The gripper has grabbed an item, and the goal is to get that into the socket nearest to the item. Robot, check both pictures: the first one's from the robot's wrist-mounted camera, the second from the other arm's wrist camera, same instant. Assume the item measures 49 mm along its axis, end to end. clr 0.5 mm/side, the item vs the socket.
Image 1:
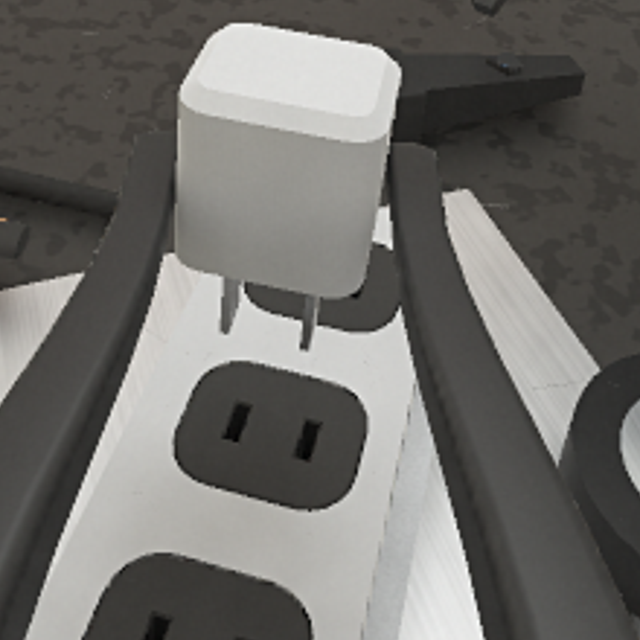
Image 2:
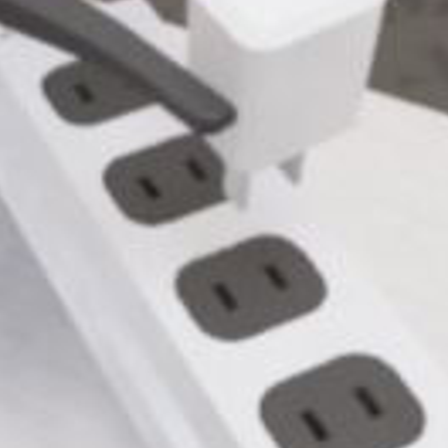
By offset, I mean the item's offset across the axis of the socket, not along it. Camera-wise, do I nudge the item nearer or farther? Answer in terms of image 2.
nearer
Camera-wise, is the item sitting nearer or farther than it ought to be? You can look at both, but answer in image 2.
farther
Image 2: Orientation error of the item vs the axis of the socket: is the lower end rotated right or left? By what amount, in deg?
0°
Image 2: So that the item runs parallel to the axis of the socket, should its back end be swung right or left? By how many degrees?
0°
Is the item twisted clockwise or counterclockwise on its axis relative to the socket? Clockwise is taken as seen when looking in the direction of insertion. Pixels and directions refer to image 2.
counterclockwise
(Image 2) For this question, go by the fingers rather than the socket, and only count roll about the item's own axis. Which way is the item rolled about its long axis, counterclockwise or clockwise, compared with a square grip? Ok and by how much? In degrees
10° clockwise
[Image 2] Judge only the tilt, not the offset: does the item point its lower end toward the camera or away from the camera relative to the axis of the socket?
away
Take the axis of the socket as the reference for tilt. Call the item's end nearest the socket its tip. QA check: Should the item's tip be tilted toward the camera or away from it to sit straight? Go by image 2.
The tip should be tilted 3° toward the camera.
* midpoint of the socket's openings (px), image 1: (272, 430)
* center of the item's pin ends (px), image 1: (268, 328)
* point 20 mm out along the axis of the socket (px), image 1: (276, 353)
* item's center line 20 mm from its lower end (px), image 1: (278, 232)
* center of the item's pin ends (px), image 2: (262, 189)
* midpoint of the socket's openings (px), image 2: (250, 286)
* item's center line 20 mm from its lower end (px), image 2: (271, 113)
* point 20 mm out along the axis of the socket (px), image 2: (258, 222)
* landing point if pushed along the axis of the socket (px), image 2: (251, 279)
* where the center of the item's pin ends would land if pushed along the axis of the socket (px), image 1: (262, 436)
